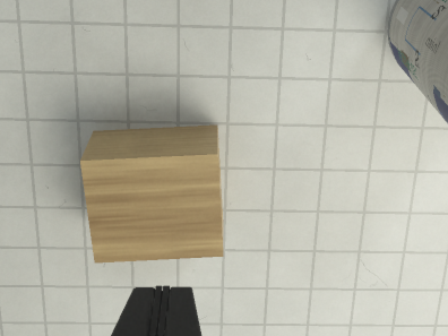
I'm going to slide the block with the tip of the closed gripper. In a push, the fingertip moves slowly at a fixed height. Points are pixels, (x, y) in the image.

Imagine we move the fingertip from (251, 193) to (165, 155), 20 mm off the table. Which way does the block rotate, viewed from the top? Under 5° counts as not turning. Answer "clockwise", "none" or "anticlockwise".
anticlockwise
